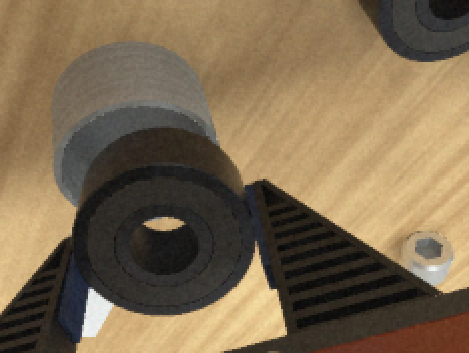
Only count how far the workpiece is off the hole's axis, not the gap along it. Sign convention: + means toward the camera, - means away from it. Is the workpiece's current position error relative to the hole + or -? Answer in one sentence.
The error is +.
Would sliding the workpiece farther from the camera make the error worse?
No
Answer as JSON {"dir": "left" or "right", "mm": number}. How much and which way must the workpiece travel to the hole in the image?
{"dir": "left", "mm": 4.1}
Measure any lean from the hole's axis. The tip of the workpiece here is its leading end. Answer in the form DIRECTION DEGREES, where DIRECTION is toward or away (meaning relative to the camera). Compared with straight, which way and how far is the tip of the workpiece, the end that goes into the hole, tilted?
away 19
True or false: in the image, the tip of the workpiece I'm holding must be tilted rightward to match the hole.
False
